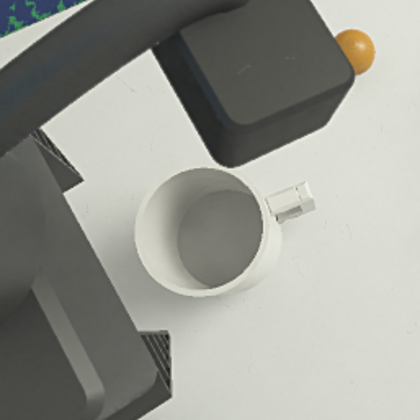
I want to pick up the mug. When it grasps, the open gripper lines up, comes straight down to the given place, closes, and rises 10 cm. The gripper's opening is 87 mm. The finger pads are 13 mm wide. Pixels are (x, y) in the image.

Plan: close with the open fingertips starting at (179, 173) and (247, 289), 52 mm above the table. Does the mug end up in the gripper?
Yes.
